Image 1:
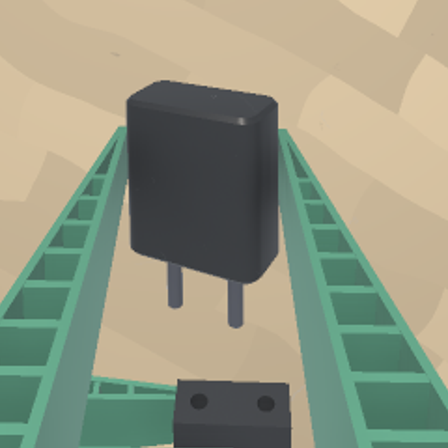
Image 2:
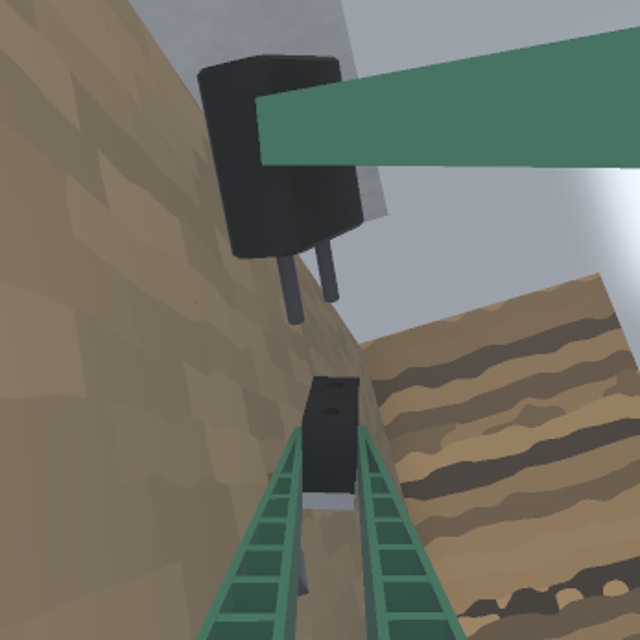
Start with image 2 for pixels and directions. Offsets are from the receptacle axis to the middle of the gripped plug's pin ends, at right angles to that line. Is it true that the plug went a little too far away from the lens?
No

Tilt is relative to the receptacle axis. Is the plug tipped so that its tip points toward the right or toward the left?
Its tip points toward the right.

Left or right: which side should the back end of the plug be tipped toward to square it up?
Right

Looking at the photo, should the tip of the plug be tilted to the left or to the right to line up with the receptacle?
To the left.

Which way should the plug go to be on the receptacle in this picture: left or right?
right

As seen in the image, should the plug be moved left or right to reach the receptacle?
Right
